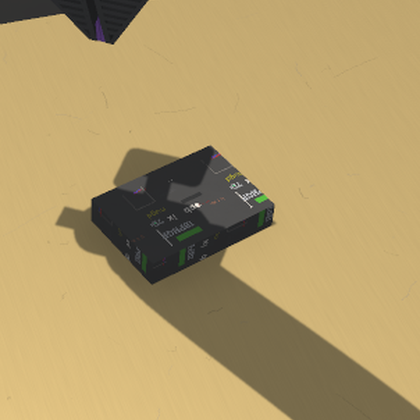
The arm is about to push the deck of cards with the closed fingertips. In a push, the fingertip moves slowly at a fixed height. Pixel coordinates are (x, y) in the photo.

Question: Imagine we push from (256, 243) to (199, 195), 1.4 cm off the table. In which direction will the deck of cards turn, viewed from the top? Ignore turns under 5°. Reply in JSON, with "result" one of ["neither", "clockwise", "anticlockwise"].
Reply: {"result": "anticlockwise"}
